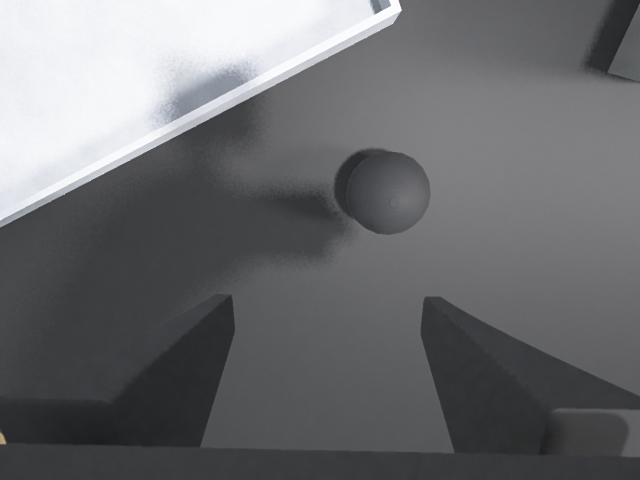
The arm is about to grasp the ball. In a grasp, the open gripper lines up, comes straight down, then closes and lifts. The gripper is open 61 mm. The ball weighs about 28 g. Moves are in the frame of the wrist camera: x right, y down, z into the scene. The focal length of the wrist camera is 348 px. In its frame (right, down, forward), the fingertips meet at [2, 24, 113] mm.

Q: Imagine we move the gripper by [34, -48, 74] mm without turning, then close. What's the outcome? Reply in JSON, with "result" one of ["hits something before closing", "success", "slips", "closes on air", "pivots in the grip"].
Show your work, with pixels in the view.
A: Open fingertips: [330, 195] and [444, 196]
Their height above the table: 25 mm
Way in: clear.
The fingers overlap it by 19 mm from their tips.
Width at the pads: 43 mm
Once gripped, the pads press on it about 10° from head-on.
Weight: about 28 g
Center of mass: [387, 193], 1 mm horizontally from the middle of where it's gripped
The pads can hold that.
Answer: {"result": "success"}

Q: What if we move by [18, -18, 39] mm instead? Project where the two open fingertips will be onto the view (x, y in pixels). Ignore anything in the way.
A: [297, 252] and [437, 253]

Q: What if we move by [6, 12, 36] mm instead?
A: [267, 322] and [410, 324]
